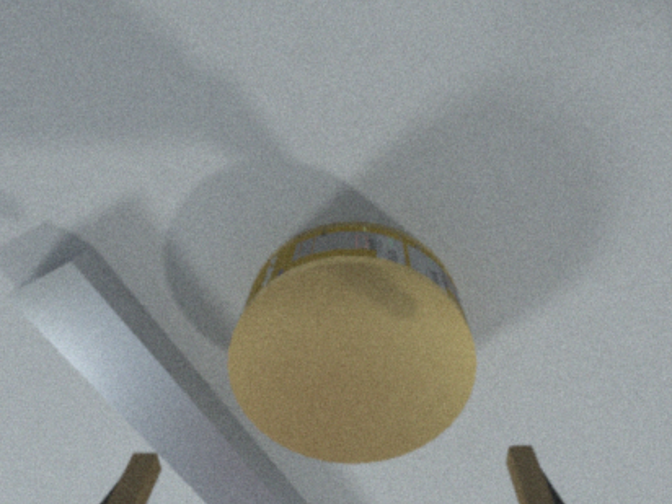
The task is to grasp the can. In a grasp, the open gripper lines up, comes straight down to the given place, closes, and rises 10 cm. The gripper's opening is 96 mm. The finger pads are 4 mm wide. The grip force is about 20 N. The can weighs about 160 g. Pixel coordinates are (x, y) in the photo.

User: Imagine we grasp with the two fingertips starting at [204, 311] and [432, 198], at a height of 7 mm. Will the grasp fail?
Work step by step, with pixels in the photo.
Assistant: Way in: clear.
The fingers overlap it by 28 mm from their tips.
They meet a corner or a slope.
That's too steep for friction to hold.
Answer: Yes
